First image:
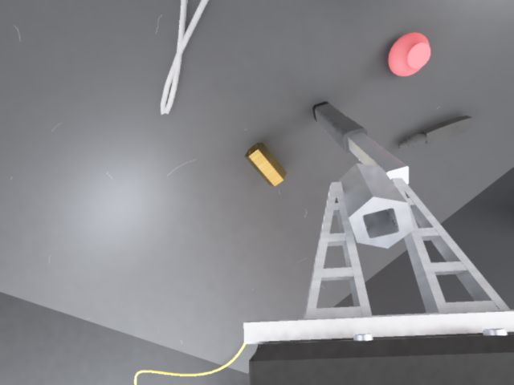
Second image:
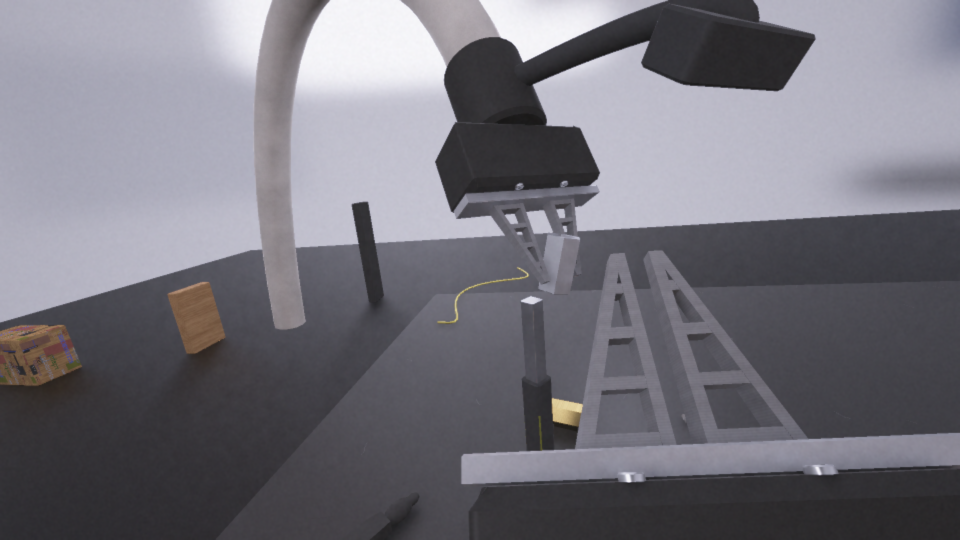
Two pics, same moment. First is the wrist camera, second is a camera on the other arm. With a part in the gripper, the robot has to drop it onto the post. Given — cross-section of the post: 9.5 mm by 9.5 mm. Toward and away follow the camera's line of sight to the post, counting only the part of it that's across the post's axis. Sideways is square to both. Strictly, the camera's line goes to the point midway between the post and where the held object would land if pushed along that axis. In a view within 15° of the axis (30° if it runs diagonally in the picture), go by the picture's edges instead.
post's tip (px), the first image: [397, 178]
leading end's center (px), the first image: [362, 184]
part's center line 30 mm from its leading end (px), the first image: [378, 219]
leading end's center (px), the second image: [553, 289]
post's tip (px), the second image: [531, 300]
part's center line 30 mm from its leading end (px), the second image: [562, 240]
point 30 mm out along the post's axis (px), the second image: [528, 250]
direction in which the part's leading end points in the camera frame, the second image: [-0.13, 0.96, 0.23]
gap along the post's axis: 2 mm
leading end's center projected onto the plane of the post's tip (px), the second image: [553, 293]
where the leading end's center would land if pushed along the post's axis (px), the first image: [360, 181]
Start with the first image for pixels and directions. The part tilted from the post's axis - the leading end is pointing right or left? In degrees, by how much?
right, 5°
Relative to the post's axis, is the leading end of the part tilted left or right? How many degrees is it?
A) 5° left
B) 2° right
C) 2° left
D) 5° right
D
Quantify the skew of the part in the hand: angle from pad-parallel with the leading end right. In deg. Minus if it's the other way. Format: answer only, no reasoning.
9
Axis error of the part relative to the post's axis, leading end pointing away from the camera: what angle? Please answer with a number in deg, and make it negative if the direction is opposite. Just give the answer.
12
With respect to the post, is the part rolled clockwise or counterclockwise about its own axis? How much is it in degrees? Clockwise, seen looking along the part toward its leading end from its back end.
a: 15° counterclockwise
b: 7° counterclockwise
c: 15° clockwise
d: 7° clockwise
b
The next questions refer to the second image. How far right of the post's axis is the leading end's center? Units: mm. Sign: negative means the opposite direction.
13
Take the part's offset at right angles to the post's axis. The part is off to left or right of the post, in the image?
Right
